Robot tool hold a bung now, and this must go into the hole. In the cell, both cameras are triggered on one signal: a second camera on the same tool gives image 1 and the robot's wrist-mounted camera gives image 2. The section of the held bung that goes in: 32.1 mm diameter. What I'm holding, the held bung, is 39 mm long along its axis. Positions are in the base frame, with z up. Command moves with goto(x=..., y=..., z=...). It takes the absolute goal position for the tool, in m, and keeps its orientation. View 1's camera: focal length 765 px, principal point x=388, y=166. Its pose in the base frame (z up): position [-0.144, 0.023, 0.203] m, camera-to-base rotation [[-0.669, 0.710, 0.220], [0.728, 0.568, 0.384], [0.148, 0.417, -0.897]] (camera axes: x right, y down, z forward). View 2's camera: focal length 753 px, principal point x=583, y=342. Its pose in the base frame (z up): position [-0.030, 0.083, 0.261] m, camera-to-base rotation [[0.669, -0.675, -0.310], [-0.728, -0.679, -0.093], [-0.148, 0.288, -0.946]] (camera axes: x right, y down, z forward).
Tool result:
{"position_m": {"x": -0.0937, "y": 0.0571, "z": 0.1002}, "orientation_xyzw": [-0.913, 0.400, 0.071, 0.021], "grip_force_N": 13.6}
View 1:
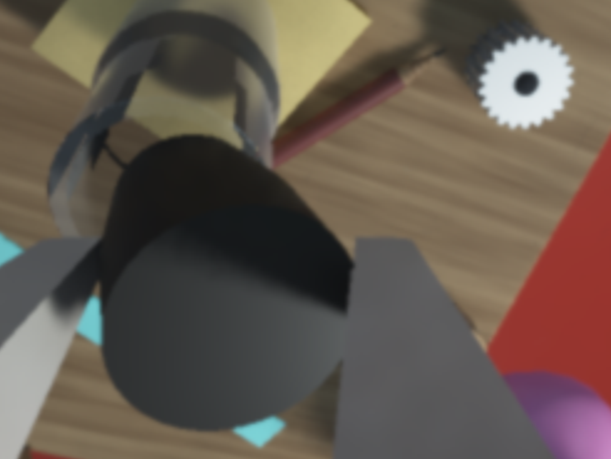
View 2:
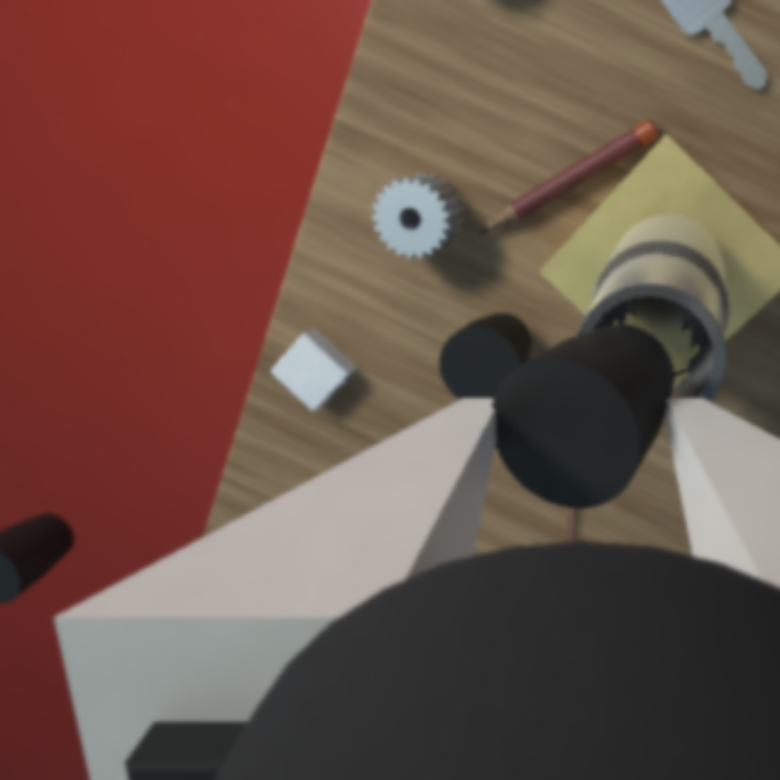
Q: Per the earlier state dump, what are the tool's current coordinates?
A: {"x": -0.0937, "y": 0.0571, "z": 0.1002}
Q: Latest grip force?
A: 13.6 N
